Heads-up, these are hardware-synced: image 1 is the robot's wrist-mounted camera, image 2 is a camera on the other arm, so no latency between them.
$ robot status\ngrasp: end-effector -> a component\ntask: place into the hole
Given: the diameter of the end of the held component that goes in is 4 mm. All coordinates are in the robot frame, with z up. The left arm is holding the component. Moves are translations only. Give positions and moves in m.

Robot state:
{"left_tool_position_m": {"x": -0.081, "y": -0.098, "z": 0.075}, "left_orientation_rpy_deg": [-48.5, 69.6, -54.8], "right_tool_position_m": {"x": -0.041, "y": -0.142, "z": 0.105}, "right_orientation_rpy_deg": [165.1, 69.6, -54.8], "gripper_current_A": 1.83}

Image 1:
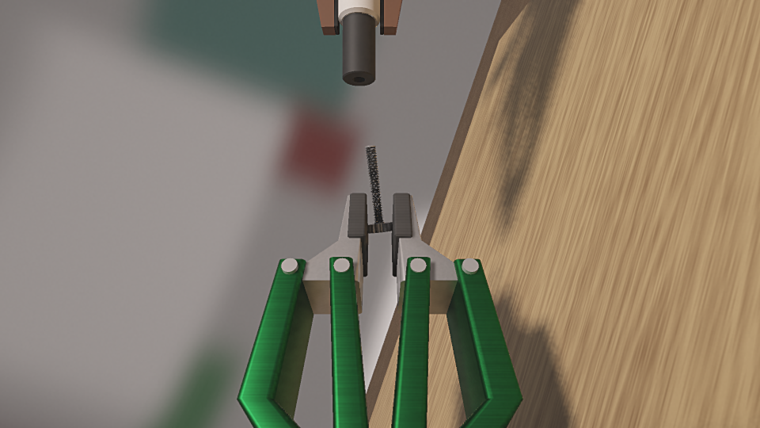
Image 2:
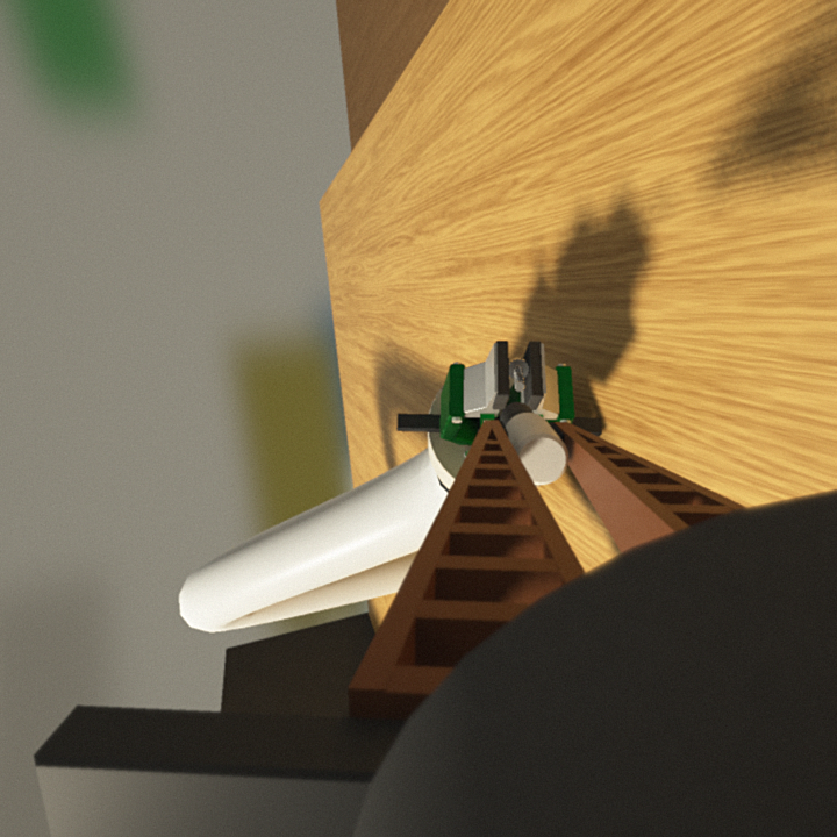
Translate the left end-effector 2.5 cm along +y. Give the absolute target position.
{"x": -0.081, "y": -0.073, "z": 0.075}
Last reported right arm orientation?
[165.1, 69.6, -54.8]
